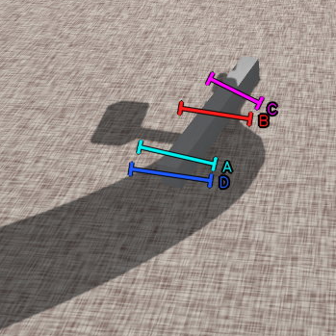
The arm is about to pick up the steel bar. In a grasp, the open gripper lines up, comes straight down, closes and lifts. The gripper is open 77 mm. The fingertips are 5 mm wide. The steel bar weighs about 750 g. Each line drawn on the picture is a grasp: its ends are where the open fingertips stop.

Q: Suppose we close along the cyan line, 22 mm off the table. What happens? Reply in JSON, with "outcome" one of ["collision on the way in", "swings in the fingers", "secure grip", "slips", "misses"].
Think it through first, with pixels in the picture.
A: Open fingertips: [139, 146] and [214, 164]
Way in: clear.
The fingers overlap it by 3 mm from their tips.
Width at the pads: 18 mm
Once gripped, the pads press on it head-on.
Weight: about 750 g
Center of mass: [216, 114], 83 mm horizontally from the middle of where it's gripped
That's more twist than the pads can resist.
Answer: {"outcome": "swings in the fingers"}
